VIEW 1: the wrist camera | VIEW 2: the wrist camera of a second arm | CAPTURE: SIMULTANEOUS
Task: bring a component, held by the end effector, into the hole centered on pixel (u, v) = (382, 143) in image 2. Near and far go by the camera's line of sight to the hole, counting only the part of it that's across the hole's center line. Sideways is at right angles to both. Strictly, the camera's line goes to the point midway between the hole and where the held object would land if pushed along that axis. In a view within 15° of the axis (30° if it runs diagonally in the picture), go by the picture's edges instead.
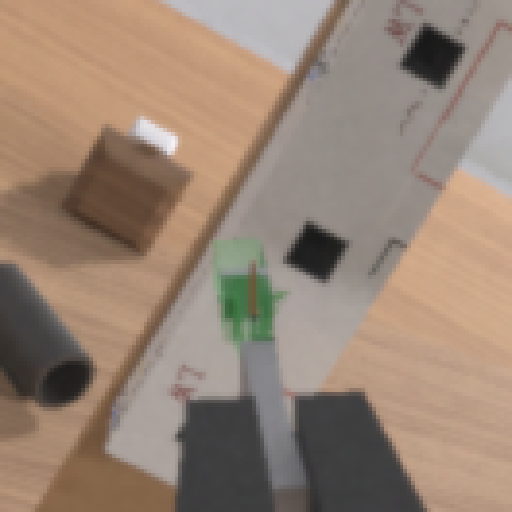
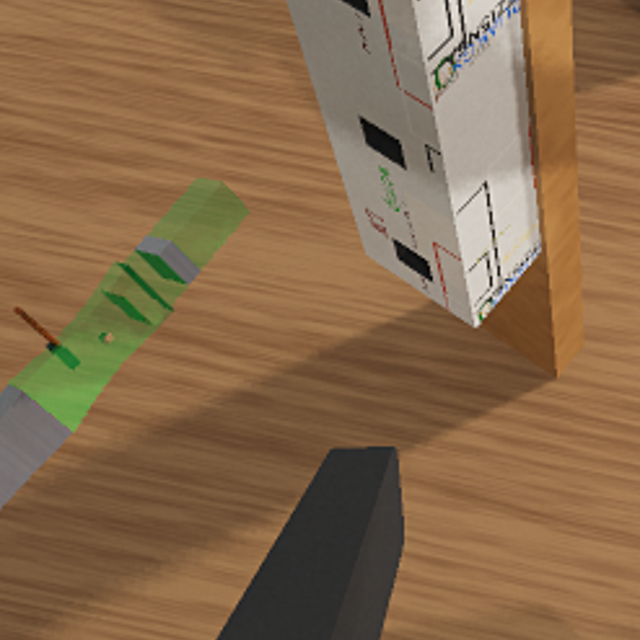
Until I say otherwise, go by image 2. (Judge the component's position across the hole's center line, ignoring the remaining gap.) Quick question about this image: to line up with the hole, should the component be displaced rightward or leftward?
It should be displaced rightward.
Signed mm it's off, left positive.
8.7 mm
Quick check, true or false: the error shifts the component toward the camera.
False
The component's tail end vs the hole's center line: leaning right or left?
right
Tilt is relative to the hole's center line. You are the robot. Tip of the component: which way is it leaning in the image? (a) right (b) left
b
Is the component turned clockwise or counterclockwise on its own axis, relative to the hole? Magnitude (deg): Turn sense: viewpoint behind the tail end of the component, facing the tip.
30° counterclockwise
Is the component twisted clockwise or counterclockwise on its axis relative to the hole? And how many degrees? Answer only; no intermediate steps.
30° counterclockwise
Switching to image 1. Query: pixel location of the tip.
[237, 259]
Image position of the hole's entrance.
[316, 252]
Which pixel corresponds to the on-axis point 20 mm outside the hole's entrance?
[322, 310]
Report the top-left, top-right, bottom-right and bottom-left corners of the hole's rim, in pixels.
[307, 221], [348, 243], [324, 282], [284, 261]
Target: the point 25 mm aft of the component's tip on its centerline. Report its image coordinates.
[254, 354]
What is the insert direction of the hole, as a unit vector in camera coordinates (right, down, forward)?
[0.09, -0.20, 0.98]
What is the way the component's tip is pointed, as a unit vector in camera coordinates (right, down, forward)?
[0.00, -0.25, 0.97]
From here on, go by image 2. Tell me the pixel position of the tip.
[224, 193]
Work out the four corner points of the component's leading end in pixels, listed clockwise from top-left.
[198, 176], [223, 181], [250, 211], [225, 206]
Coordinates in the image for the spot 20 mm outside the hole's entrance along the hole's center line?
[262, 266]
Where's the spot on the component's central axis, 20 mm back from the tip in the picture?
[105, 332]
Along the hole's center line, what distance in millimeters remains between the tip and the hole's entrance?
15.4 mm
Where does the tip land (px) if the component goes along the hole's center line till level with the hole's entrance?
[316, 104]
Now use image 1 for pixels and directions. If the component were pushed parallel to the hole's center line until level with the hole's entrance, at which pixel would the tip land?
[239, 218]
